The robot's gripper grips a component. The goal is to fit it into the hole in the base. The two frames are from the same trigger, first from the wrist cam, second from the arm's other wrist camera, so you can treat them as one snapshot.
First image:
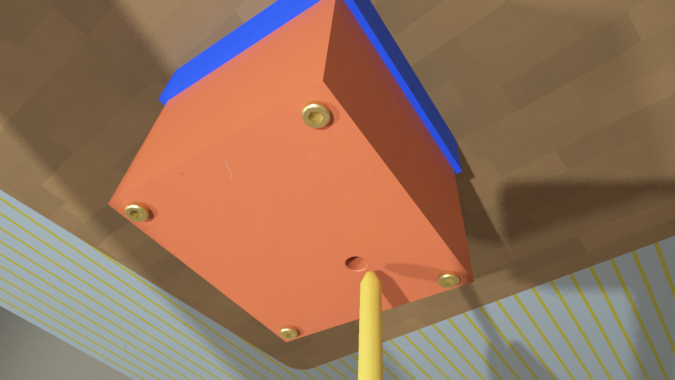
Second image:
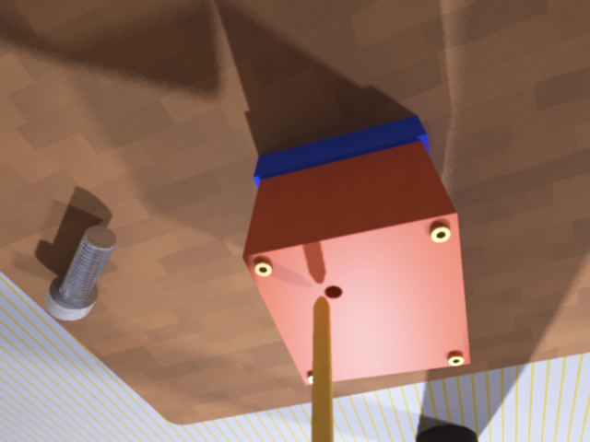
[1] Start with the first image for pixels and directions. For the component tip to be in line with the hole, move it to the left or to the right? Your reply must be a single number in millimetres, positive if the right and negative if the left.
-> -4
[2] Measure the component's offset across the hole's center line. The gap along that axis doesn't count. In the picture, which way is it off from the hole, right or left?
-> right
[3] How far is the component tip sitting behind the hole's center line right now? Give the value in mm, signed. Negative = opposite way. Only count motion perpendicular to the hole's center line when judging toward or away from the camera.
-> 0
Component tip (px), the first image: (370, 274)
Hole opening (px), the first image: (356, 264)
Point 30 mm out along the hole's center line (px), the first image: (352, 365)
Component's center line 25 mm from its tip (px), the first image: (370, 360)
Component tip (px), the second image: (321, 299)
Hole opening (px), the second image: (333, 292)
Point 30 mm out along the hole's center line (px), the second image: (336, 369)
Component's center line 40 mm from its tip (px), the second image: (322, 415)
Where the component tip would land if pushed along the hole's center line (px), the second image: (321, 290)
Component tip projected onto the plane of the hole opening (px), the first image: (371, 263)
